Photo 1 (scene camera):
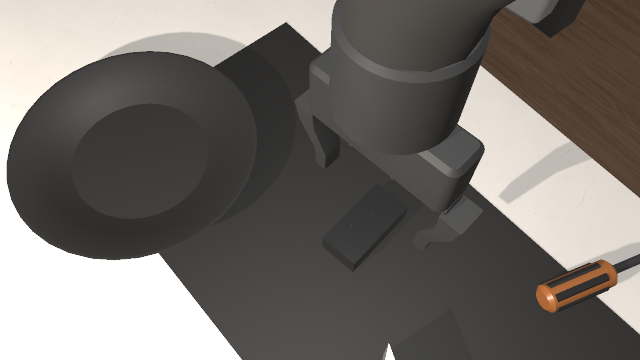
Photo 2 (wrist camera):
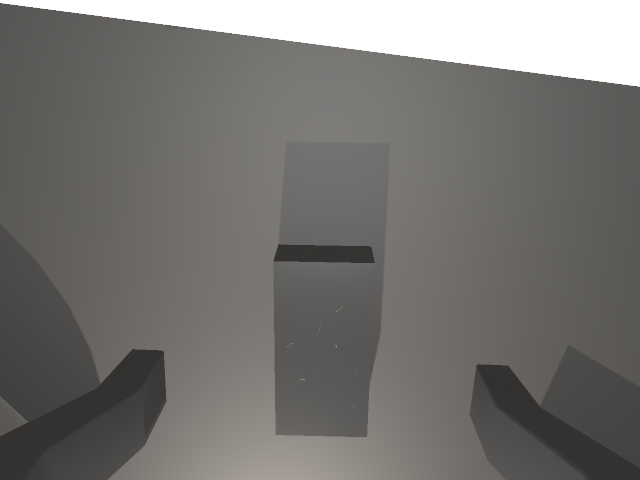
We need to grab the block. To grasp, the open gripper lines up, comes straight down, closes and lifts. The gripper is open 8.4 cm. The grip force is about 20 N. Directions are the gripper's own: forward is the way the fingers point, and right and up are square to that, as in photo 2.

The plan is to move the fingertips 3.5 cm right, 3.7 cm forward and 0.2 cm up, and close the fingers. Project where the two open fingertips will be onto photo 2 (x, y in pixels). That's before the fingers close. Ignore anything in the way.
[299, 316] and [550, 327]

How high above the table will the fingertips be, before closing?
0.9 cm

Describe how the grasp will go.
A finger hits the block on the way in.

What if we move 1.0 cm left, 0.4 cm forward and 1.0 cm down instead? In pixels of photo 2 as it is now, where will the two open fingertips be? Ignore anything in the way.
[135, 397] and [429, 410]

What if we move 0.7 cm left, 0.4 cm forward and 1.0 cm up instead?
[142, 337] and [449, 350]

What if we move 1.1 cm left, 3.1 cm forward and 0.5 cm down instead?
[158, 338] and [413, 349]

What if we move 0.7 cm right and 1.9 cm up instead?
[189, 314] and [509, 328]

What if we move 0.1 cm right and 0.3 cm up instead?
[170, 369] and [479, 382]
